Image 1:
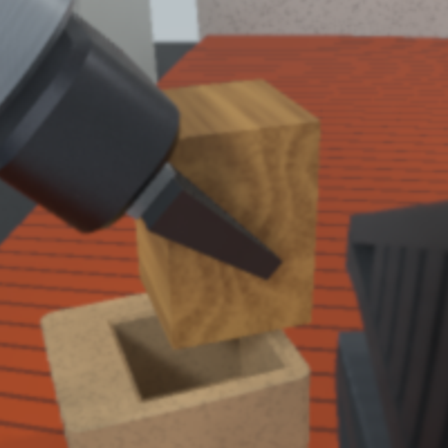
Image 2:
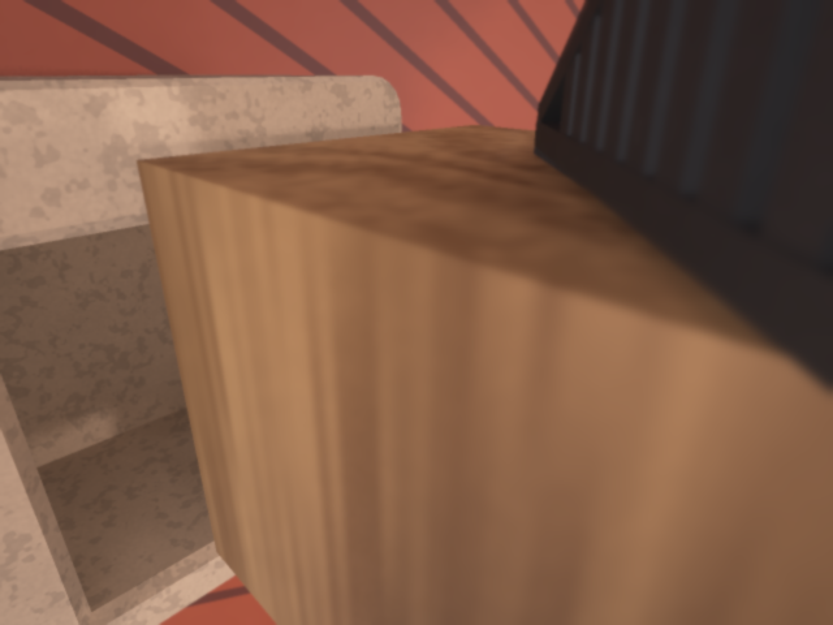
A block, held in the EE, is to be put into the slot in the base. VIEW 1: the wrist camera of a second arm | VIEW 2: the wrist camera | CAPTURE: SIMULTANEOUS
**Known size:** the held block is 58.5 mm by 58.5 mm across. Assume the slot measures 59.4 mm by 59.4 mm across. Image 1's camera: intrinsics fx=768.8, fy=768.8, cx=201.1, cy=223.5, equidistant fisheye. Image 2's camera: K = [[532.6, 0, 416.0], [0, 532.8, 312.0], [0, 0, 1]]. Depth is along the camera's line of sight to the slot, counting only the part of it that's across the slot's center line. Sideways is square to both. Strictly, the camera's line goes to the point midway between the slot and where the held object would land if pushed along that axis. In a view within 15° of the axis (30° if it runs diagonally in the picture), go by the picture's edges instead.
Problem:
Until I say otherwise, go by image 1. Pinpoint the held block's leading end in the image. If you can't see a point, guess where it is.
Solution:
[221, 300]
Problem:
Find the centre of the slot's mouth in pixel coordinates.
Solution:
[194, 341]
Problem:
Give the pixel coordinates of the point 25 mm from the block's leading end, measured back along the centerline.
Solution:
[220, 248]
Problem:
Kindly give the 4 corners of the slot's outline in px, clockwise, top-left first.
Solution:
[111, 320], [237, 293], [286, 364], [142, 399]
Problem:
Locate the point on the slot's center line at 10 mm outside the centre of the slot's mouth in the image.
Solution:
[192, 322]
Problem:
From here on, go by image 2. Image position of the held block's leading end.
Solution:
[354, 321]
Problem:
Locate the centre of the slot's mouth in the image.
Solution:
[243, 388]
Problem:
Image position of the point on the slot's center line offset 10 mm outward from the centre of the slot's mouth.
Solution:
[274, 413]
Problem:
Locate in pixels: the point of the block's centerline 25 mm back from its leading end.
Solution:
[472, 377]
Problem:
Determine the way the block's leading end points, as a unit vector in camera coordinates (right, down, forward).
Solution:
[-0.72, -0.30, 0.63]
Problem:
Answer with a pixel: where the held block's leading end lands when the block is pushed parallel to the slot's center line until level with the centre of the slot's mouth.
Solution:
[318, 303]
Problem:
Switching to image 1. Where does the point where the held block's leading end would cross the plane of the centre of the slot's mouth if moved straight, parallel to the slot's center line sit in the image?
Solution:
[222, 320]
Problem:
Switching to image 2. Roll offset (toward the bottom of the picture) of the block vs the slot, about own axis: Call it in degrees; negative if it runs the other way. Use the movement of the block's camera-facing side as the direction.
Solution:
0
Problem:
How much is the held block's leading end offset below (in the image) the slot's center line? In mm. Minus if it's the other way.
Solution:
-19.2
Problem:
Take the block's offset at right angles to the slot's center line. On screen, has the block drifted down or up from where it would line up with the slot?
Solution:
Up
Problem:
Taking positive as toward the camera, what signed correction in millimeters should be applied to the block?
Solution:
+3.0 mm
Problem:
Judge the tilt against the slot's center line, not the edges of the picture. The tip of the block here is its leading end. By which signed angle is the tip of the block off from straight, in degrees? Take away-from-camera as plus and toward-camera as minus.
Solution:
-2°
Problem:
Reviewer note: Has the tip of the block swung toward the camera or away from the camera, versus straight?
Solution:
The tip has swung 2° toward the camera.
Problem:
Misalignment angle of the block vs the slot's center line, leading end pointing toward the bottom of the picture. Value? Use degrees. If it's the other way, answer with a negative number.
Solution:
+1
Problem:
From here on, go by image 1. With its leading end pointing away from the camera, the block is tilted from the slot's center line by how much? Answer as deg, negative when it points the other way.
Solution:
0
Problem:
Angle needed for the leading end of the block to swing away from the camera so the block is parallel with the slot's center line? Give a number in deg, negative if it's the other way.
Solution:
0
